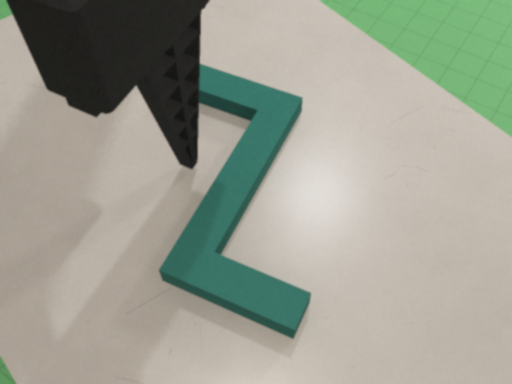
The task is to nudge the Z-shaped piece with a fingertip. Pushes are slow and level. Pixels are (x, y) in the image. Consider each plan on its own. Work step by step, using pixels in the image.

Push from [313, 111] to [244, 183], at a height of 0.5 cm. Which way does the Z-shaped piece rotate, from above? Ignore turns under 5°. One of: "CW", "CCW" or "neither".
Center of mass: [238, 181]
Looking along the push, its line passes 0.3 cm left of the center of mass.
The fingertip meets that side 77° from head-on, so it slides along it, and the force ends up right of the center of mass.
That turns it counterclockwise.
Answer: CCW

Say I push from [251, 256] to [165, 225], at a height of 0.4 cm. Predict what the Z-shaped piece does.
Center of mass: [238, 181]
Looking along the push, its line passes 4.7 cm left of the center of mass.
Pushing on the left turns it clockwise.
Answer: It slides, and turns clockwise by about 20° (seen from above).

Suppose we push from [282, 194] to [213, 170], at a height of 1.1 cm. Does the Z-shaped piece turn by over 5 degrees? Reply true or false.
Center of mass: [238, 181]
The line of the push goes through the center of mass.
That leaves almost no lever to turn it.
Answer: false

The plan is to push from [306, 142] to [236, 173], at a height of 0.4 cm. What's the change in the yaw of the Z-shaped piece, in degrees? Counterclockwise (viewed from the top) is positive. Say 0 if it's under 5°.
Center of mass: [238, 181]
Looking along the push, its line passes 0.9 cm right of the center of mass.
Pushing on the right turns it counterclockwise.
Answer: 13

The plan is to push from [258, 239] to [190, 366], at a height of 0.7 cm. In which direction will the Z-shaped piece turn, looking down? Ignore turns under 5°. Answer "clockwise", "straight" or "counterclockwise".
Center of mass: [238, 181]
Looking along the push, its line passes 3.1 cm left of the center of mass.
Pushing on the left turns it clockwise.
Answer: clockwise

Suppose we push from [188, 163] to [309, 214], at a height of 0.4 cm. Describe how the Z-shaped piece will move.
Center of mass: [238, 181]
The line of the push goes through the center of mass.
That leaves almost no lever to turn it.
Answer: It slides along with almost no turn.
